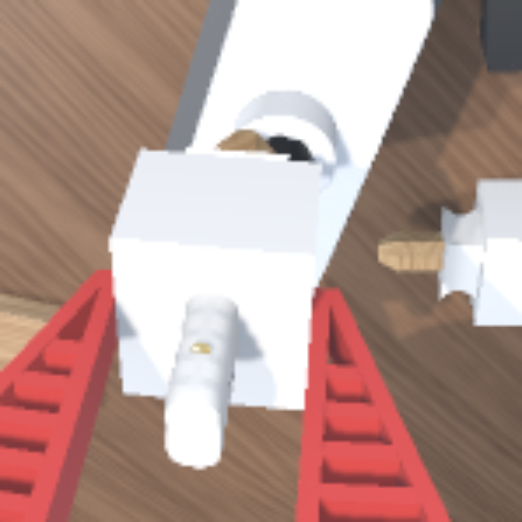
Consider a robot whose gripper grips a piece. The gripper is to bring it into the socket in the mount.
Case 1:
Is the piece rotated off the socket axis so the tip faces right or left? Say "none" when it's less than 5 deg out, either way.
none

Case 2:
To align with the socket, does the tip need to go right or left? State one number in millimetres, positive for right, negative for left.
7.3

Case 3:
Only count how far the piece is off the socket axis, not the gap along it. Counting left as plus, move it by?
-7.3 mm

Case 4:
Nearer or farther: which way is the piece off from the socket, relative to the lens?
Nearer

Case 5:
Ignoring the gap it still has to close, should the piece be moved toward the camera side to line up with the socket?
No
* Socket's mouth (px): x=281, y=163
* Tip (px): x=247, y=142
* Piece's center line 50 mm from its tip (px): x=214, y=316
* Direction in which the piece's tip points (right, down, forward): [0.07, -0.42, 0.90]
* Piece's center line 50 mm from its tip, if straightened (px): x=214, y=316
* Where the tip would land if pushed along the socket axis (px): x=247, y=142
